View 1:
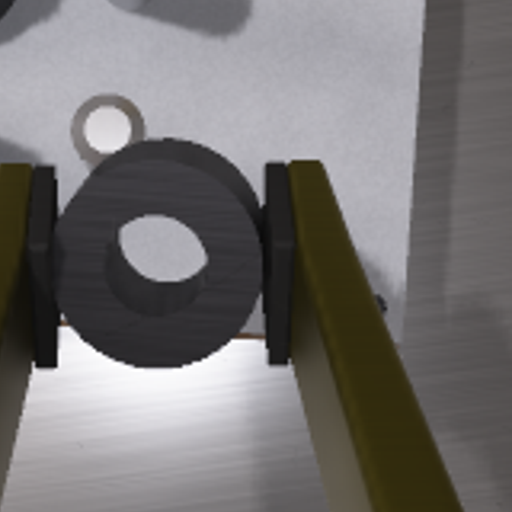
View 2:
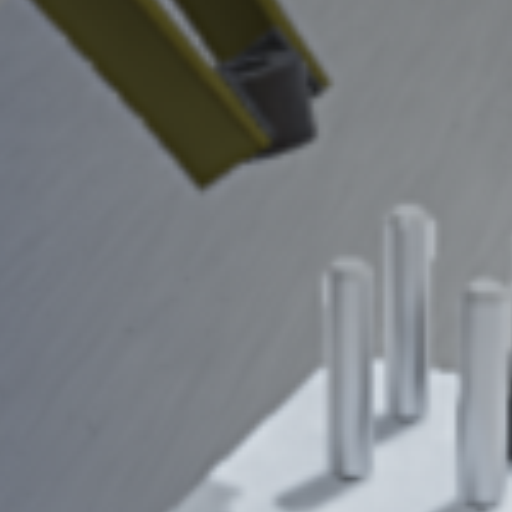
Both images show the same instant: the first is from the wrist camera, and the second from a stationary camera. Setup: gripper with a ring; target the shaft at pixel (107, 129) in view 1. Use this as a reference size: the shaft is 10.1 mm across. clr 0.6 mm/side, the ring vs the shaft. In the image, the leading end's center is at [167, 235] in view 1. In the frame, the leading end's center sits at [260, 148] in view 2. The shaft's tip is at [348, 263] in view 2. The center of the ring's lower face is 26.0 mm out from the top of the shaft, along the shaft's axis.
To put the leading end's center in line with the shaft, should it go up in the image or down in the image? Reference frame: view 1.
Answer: Up
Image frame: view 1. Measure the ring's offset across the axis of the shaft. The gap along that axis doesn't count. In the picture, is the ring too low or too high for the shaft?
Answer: It's too low in the picture.
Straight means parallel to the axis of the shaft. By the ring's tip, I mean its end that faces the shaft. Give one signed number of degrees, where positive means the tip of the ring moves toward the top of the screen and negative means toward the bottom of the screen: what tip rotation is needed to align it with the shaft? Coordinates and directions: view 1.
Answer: -14
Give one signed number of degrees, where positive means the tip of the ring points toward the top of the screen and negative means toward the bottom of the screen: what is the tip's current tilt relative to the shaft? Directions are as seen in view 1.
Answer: 14
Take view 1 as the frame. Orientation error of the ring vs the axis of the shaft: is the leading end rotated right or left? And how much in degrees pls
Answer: Right, 5 deg
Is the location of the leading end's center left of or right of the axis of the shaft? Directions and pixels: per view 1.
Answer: Right
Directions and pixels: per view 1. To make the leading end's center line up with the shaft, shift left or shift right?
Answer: Left
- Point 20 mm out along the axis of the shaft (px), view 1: [102, 113]
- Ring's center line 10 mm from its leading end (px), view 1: [160, 254]
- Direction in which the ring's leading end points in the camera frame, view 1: [0.06, -0.23, 0.97]
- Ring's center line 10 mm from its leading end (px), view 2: [249, 99]
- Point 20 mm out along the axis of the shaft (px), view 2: [347, 171]
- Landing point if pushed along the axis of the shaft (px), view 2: [263, 269]
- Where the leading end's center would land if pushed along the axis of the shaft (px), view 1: [166, 242]
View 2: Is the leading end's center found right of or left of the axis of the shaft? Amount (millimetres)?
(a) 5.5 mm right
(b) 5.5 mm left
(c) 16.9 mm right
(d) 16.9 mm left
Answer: d
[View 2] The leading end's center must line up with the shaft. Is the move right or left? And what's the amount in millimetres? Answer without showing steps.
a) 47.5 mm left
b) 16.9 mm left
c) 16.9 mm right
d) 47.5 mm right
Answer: c
